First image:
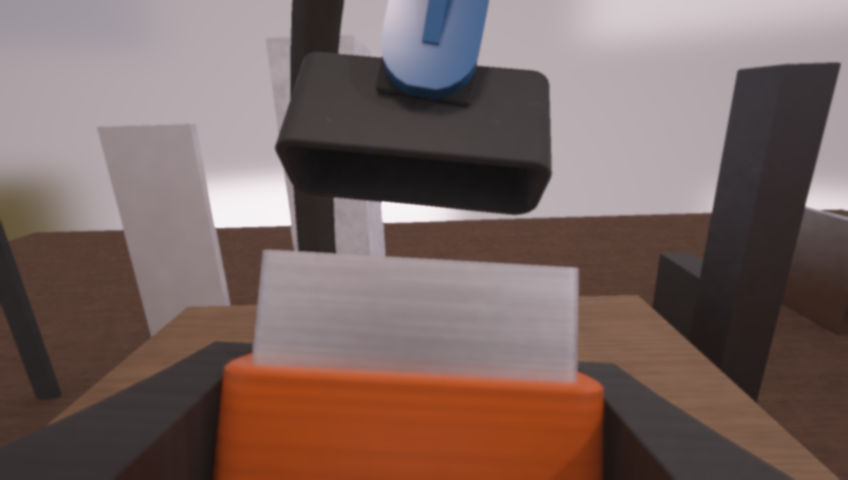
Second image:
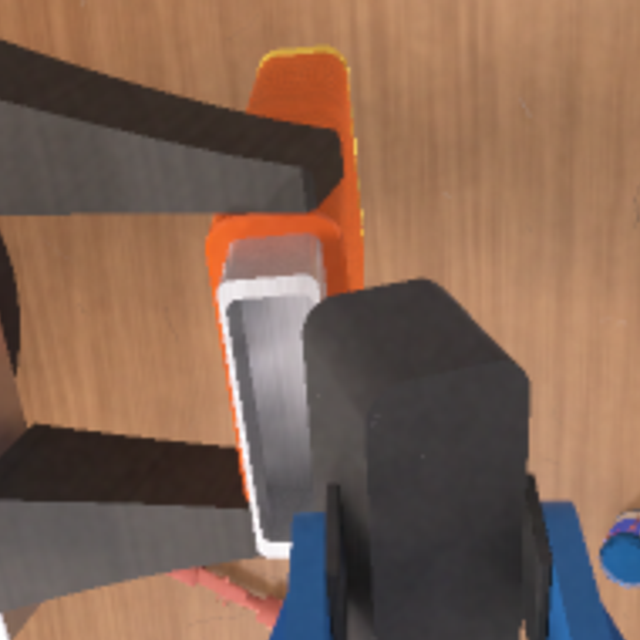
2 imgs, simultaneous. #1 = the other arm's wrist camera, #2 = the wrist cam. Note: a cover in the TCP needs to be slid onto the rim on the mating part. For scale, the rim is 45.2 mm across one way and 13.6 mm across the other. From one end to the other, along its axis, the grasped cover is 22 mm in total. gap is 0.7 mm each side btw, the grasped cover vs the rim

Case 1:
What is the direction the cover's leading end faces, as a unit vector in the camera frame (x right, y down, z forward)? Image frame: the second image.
[-0.34, -0.48, 0.81]
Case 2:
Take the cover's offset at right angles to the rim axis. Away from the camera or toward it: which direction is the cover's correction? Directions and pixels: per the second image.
Away from the camera.
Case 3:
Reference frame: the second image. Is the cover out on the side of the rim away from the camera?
No
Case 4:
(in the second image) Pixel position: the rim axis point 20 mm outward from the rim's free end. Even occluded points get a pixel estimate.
[278, 505]
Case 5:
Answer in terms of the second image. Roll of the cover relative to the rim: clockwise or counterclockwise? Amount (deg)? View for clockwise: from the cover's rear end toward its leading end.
2 degrees clockwise
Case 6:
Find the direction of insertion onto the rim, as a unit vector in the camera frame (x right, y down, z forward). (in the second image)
[-0.01, -0.48, 0.88]
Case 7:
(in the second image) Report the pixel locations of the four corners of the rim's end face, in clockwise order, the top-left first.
[214, 282], [317, 273], [349, 551], [259, 558]
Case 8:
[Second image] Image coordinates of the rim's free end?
[286, 425]
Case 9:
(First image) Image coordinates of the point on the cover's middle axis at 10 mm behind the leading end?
[417, 139]
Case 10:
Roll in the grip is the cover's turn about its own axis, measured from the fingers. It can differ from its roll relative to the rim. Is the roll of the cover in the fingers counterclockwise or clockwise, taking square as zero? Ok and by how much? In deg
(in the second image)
1 degree clockwise
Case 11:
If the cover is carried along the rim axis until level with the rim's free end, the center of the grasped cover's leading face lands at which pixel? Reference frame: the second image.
[379, 402]
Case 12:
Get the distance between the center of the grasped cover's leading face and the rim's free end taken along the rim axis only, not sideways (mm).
16.1
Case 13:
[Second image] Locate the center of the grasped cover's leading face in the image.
[381, 463]
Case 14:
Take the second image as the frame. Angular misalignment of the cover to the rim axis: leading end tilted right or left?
Left
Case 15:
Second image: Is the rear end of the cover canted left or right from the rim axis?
Right
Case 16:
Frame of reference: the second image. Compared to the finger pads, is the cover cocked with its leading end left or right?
Left
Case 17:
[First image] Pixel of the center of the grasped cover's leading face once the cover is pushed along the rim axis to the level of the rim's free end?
[406, 265]
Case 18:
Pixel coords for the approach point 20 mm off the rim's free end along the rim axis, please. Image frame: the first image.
[428, 137]
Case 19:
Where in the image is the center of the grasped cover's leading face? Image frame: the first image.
[411, 181]
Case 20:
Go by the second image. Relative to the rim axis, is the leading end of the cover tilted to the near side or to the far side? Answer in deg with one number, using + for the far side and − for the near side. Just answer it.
-1
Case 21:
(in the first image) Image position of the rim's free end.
[421, 262]
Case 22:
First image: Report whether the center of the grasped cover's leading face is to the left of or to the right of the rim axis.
Left
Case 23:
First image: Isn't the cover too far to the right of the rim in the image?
No
